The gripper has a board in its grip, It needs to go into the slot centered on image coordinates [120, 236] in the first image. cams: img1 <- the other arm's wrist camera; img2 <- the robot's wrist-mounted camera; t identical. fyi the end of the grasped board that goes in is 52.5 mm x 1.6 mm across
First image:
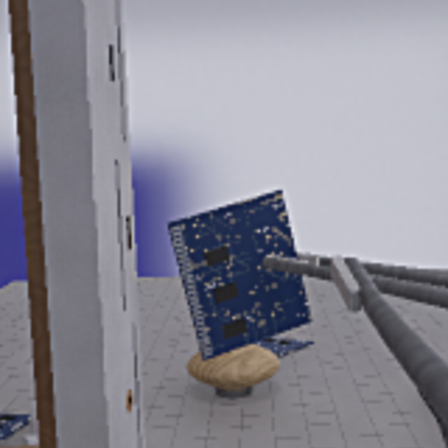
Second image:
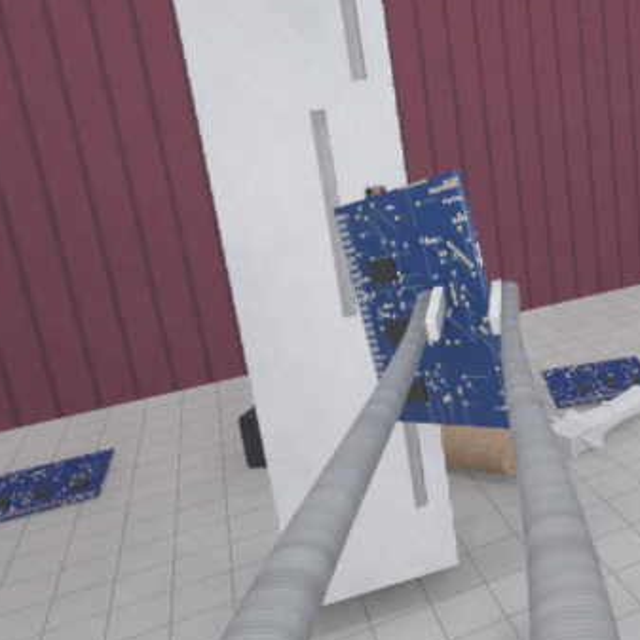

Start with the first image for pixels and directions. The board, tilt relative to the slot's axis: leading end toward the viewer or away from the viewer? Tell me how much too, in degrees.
Toward, 27°

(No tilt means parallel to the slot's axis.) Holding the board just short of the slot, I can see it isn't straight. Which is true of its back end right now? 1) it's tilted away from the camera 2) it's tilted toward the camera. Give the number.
1

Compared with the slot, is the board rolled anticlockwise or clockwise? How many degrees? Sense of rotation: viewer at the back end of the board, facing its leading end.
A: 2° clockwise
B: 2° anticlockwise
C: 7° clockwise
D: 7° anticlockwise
B

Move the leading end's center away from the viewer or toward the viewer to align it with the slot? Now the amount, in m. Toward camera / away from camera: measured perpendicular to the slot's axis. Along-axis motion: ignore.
Toward, 0.0053 m

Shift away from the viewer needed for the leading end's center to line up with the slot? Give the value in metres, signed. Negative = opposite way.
-0.0053

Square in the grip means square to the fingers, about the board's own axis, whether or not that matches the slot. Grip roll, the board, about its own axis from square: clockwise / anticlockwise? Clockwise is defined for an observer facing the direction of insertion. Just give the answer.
Anticlockwise

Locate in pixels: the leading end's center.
(185, 293)

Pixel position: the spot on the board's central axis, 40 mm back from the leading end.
(283, 261)

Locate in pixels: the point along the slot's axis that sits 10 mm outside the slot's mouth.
(147, 236)

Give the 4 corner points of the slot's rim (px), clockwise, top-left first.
(115, 160), (118, 159), (126, 310), (123, 312)

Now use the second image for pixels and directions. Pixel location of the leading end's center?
(363, 315)

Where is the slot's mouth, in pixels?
(334, 216)

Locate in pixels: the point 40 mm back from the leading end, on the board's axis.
(470, 302)

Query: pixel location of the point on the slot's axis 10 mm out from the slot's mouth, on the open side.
(336, 222)

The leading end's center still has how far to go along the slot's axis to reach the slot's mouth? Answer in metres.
0.0224 m

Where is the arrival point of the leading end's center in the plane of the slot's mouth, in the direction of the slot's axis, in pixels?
(355, 293)

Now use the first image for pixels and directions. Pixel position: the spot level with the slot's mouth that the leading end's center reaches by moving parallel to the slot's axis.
(125, 293)
